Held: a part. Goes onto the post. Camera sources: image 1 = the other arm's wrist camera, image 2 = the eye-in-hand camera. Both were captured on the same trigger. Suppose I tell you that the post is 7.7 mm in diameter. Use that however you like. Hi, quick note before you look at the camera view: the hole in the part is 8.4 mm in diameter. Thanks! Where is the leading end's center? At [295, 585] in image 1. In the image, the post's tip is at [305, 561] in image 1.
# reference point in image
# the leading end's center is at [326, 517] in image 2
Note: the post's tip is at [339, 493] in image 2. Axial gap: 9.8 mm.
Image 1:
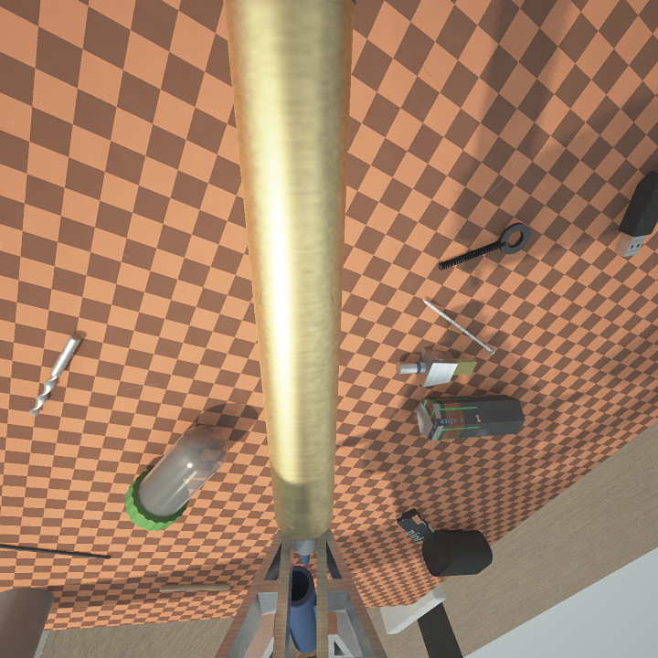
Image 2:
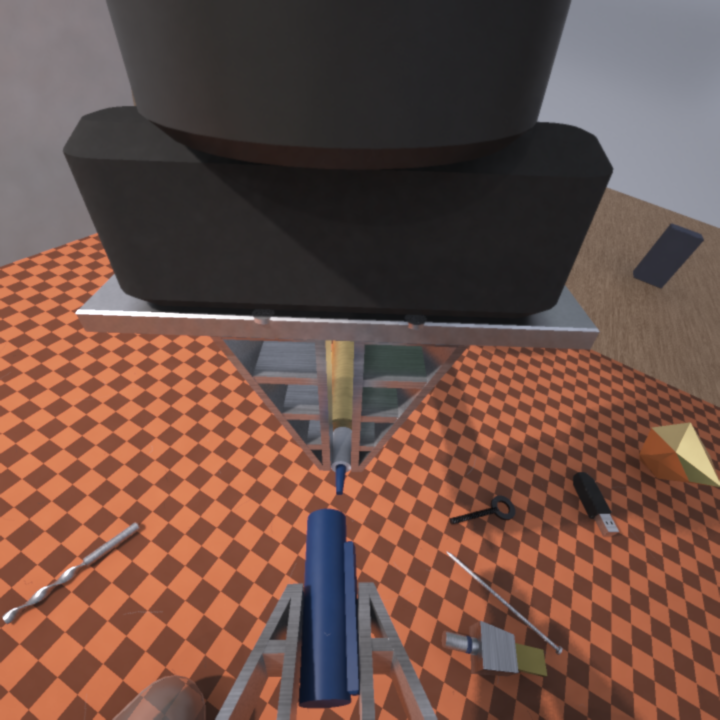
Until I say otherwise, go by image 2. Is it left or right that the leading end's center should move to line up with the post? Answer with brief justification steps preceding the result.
Leading end at [326, 517], post at [339, 493]
Gap along the axis ≈ 9.8 mm
Pushed straight on, it lands at [329, 488]
Its miss has a component of 10.4 px left
Scale that way ≈ 3.09 px/mm
Offset = 10.4 / 3.09 = 3.4 mm
Answer: right

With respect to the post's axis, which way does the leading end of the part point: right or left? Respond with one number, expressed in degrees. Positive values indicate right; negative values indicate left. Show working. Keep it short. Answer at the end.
Leading end at [326, 517]
30 mm back along its center line: [325, 635]
If it were straight, that would be at [316, 633]
The difference has a component of 9.1 px right
At about 4.11 px/mm, that's 9.1 / 4.11 = 2.2 mm
Its back end leans asin(2.2 / 30) = 4° that way, so its leading end points left
Answer: -4

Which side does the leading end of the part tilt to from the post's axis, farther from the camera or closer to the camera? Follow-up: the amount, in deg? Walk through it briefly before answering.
Leading end at [326, 517]
30 mm back along its center line: [325, 635]
If it were straight, that would be at [316, 633]
The difference has a component of 1.9 px farther from the camera
At about 1.39 px/mm, that's 1.9 / 1.39 = 1.4 mm
Its back end leans asin(1.4 / 30) = 3° that way, so its leading end points closer to the camera
Answer: closer, 3°

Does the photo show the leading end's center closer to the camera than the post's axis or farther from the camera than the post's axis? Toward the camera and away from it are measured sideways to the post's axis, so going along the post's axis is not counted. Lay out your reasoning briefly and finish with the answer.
Image 2: leading end at [326, 517], post at [339, 493]
Image 1: leading end at [295, 585], post at [305, 561]
Let g be the gap along the axis, d the offset away from image 2's camera, and s the offset to the right in image 2
s ≈ -3.4 mm
In image 2 it looks 7.1 mm out along the axis: 0.84 g + 0.53 d + 0.01 s = 7.1
In image 1 it looks 6.2 mm out along the axis: 0.44 g - 0.9 d + 0.01 s = 6.2
Solving: g = 9.8 mm, d = -2.1 mm
Answer: closer
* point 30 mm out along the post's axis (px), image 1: [306, 605]
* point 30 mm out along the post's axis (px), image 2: [332, 593]
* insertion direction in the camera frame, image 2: [0.02, -0.63, 0.78]
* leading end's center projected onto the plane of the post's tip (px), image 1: [294, 569]

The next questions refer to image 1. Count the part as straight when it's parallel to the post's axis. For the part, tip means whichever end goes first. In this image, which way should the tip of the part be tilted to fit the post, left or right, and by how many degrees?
Right, 4 degrees

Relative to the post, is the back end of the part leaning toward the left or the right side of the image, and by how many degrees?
Toward the right side, 4 degrees

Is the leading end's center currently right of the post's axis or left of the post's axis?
left
